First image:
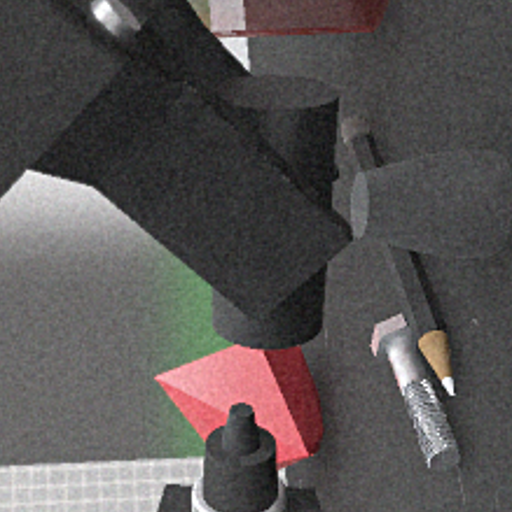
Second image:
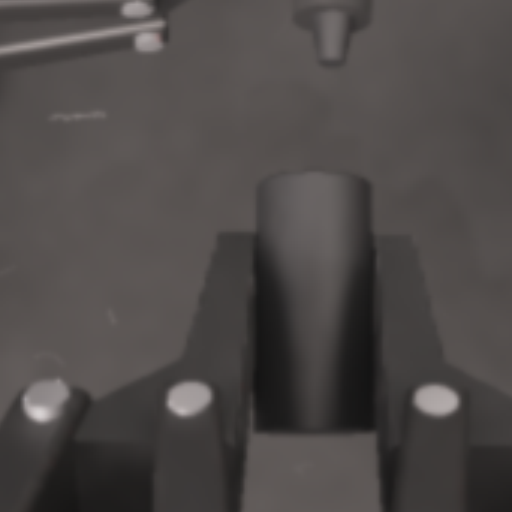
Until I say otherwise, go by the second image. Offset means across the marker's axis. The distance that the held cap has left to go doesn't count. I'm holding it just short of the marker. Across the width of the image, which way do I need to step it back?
To the right.
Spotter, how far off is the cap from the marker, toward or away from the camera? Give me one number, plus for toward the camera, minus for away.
-3.4 mm
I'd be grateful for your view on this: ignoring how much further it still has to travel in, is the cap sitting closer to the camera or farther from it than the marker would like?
farther
